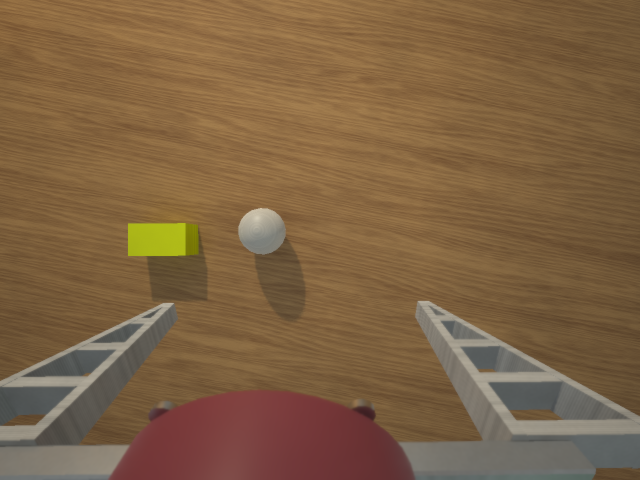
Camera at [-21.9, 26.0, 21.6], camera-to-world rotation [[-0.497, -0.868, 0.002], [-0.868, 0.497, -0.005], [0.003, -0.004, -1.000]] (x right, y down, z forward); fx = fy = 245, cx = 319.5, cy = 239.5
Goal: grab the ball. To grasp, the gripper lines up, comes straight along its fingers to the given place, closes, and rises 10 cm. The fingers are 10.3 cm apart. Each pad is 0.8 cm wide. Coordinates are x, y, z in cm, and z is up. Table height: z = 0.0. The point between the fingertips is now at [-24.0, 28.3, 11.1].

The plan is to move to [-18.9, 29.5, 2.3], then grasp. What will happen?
It's held firmly, and lifts cleanly.

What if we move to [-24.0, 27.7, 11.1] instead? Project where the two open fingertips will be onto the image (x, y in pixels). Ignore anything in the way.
[189, 303] and [429, 301]

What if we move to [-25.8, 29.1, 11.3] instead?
[177, 358] and [422, 356]

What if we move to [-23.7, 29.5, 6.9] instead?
[196, 296] and [368, 295]

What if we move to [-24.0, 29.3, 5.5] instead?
[213, 294] and [369, 292]
